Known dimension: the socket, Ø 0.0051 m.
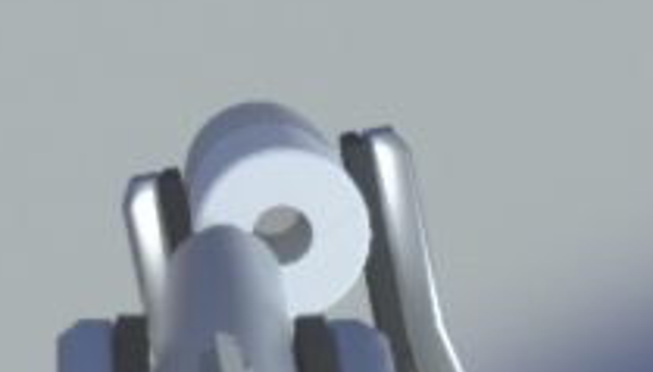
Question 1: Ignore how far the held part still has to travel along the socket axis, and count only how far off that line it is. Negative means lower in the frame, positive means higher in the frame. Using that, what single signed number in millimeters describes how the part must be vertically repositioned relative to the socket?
+1.0 mm
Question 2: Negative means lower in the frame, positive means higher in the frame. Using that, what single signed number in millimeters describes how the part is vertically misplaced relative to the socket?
-1.0 mm
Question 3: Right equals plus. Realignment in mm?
5.0 mm
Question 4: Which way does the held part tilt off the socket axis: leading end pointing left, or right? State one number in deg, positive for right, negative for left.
3
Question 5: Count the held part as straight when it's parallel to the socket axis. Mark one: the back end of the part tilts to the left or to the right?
left
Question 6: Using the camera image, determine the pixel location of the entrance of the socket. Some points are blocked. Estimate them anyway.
(282, 235)
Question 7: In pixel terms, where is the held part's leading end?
(223, 248)
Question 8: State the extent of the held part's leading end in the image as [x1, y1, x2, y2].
[196, 222, 250, 275]
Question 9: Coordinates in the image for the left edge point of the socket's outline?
(251, 235)
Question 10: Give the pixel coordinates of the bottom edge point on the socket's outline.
(282, 265)
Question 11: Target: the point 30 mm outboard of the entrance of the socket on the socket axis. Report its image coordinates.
(318, 325)
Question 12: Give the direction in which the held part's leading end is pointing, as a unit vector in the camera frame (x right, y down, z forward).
[0.08, -0.10, 0.99]
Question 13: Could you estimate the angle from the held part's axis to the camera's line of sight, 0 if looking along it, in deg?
12
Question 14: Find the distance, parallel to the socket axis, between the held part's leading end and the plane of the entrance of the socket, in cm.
Unclear when looking along the axis: roughly 0.00 to 0.40 cm. A side view would settle it.
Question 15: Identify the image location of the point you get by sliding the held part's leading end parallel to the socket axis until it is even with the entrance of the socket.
(223, 246)
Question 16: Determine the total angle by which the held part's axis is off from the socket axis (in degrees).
3
